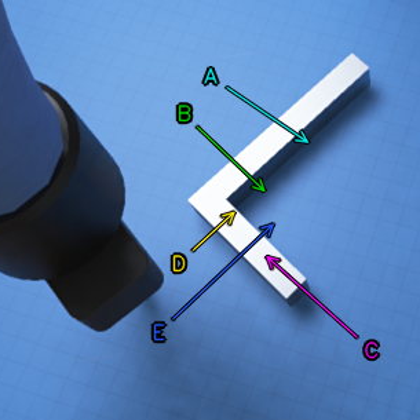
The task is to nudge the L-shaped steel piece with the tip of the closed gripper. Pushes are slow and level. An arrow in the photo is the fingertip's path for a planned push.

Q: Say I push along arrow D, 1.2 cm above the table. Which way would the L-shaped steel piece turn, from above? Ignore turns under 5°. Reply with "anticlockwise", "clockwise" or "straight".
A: straight
